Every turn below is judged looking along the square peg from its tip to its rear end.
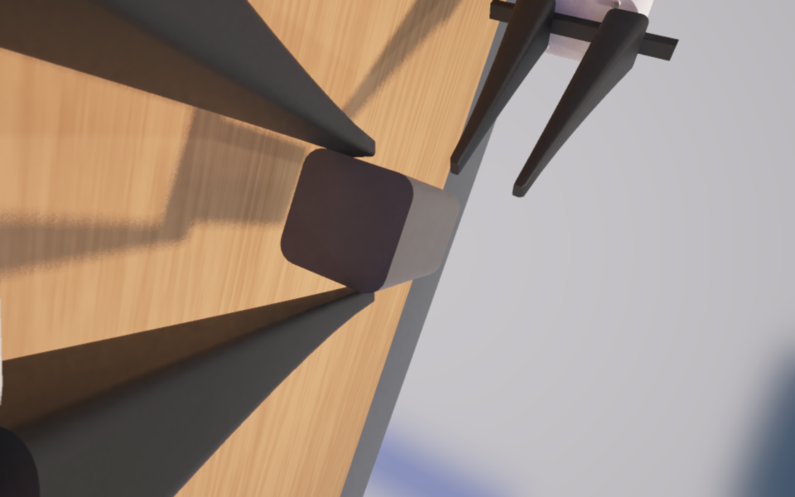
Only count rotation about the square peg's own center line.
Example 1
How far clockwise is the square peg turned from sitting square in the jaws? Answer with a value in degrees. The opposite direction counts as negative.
-19.0
